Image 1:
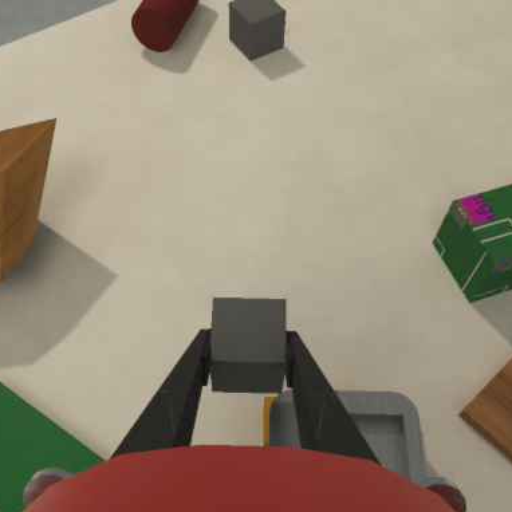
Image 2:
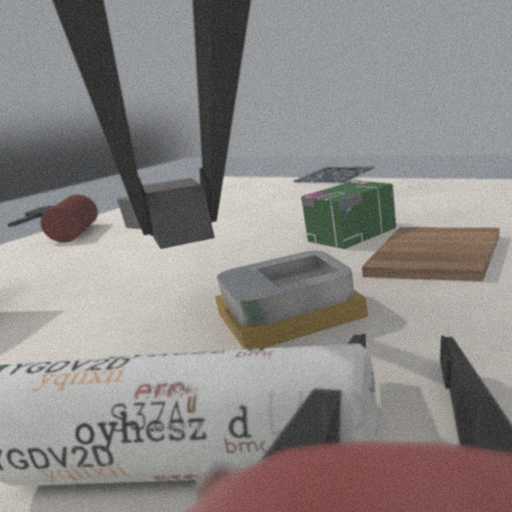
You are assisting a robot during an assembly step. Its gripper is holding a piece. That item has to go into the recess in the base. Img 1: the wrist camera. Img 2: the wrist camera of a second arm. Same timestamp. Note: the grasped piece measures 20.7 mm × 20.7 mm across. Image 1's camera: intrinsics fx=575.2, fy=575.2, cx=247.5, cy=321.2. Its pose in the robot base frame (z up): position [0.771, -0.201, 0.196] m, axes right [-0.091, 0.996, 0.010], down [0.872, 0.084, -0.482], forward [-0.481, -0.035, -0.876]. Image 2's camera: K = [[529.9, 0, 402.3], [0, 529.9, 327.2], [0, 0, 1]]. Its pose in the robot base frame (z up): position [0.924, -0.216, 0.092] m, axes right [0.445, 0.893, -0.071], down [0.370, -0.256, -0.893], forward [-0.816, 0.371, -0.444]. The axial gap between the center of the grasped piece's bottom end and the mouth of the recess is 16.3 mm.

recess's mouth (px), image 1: (365, 454)
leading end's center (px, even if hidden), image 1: (247, 361)
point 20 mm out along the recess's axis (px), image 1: (378, 434)
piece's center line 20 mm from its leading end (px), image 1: (248, 331)
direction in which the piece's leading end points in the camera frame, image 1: [-0.01, 0.48, 0.88]
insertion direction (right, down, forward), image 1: [-0.01, 0.48, 0.88]
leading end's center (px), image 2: (183, 238)
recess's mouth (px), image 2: (297, 269)
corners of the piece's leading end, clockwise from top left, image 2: (154, 237), (203, 228), (213, 238), (161, 249)
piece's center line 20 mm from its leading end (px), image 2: (170, 188)
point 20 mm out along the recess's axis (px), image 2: (289, 222)
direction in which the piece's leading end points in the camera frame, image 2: [0.07, 0.89, 0.44]
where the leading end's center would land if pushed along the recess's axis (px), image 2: (193, 276)
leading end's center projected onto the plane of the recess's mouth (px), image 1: (247, 382)

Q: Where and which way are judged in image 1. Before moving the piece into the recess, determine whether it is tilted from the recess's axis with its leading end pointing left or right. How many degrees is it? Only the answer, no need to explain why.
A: 0°

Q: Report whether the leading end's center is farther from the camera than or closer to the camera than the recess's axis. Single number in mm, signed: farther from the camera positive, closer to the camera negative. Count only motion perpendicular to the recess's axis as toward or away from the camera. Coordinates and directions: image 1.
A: 12

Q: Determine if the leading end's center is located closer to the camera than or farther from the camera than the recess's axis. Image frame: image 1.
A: farther

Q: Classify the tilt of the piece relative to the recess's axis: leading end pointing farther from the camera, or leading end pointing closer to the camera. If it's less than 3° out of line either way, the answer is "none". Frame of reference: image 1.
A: none

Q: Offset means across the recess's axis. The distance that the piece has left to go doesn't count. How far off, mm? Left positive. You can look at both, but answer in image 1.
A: 42 mm

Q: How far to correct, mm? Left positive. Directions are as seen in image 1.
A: -42 mm

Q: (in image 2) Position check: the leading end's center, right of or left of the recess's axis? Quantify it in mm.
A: left, 41 mm

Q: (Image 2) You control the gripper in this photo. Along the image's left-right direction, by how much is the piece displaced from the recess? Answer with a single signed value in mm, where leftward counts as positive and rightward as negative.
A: +41 mm
